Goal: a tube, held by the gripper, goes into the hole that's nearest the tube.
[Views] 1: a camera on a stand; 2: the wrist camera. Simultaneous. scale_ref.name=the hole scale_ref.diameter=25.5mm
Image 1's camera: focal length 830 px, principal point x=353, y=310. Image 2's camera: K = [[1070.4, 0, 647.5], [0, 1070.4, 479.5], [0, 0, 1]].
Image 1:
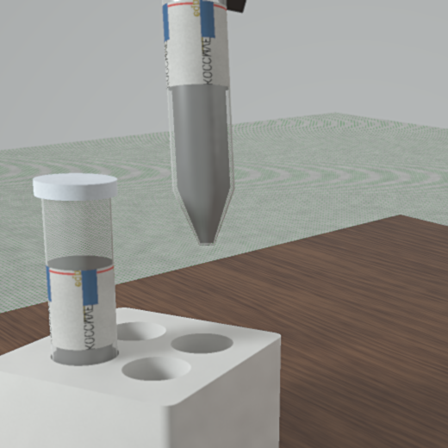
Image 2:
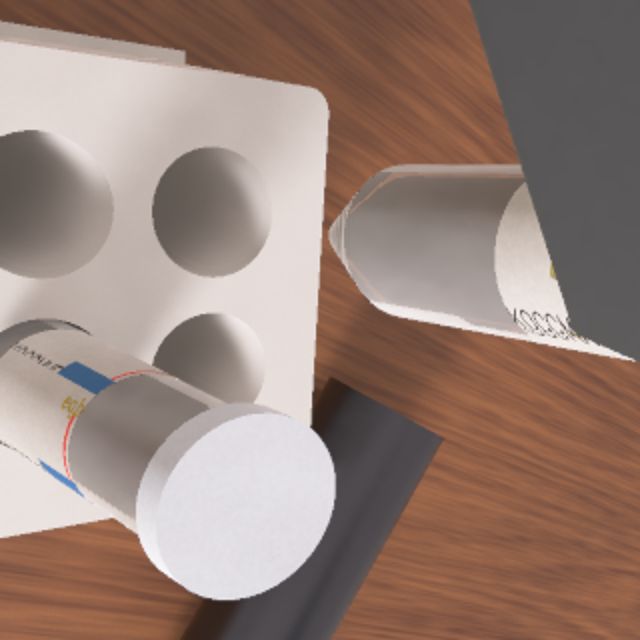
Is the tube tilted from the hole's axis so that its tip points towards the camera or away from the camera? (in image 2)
Away
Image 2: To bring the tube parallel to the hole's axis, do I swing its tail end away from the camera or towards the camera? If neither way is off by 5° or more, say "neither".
Away
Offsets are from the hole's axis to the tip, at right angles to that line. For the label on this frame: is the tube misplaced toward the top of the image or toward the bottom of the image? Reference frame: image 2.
Top
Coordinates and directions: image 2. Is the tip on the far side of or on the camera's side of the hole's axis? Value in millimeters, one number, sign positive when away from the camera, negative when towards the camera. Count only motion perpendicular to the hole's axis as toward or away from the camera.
0
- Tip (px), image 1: x=206, y=245
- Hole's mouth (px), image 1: x=202, y=343
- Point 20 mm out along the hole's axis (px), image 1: x=201, y=296
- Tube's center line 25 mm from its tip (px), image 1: x=203, y=181
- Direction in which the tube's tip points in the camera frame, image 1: [0.03, 0.99, 0.13]
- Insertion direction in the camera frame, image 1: [-0.04, 0.96, 0.29]
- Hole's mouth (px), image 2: x=214, y=213
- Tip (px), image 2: x=344, y=236
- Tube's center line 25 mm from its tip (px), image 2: x=422, y=243
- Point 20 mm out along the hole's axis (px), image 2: x=272, y=231
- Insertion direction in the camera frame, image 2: [-0.77, -0.31, 0.56]
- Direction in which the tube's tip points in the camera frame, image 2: [-0.69, -0.20, 0.69]
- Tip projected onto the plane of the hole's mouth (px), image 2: x=219, y=198
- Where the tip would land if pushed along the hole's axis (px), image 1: x=207, y=341
